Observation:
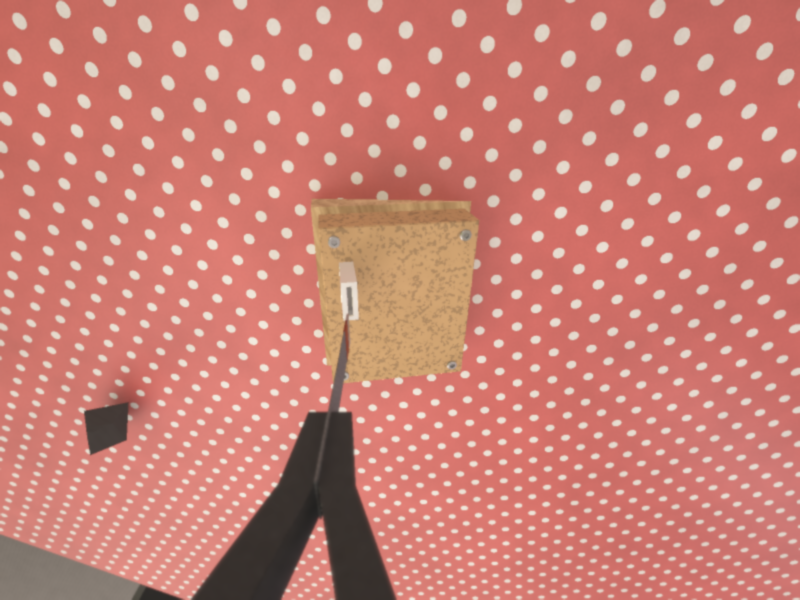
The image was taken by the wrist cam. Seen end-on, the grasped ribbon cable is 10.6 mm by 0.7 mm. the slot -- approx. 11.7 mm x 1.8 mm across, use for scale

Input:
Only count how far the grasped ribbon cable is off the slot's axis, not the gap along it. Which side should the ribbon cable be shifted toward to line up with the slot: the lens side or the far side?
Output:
the far side
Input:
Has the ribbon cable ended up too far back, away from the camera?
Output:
No
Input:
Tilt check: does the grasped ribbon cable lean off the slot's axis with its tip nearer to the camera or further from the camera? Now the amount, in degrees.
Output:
1 deg further
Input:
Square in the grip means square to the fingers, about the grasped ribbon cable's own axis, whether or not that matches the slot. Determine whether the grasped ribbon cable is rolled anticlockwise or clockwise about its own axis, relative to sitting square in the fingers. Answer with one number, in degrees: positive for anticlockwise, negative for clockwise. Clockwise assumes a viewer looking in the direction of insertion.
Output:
0
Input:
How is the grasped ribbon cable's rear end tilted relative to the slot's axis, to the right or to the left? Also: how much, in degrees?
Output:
9 deg left
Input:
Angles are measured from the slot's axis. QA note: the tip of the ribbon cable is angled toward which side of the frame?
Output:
Right
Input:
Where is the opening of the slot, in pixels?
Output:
[350, 301]
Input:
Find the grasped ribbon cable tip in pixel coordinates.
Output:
[348, 328]
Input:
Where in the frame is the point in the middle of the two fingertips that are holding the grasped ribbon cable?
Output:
[331, 427]
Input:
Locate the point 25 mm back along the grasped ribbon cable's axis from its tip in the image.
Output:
[339, 381]
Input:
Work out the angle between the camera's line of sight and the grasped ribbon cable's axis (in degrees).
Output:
33
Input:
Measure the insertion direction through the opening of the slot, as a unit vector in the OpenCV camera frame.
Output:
[-0.15, -0.49, 0.86]
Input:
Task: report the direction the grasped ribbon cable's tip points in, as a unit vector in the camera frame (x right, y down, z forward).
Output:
[0.00, -0.48, 0.88]
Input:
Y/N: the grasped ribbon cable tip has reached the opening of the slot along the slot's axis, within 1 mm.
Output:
No
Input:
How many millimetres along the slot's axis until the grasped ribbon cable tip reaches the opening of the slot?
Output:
22.3 mm
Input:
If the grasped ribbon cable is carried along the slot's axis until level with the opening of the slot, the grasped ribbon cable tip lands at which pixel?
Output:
[344, 294]
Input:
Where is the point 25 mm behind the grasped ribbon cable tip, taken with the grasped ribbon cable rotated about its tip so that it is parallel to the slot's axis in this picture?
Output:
[354, 381]
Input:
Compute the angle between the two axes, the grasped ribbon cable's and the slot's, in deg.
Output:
9
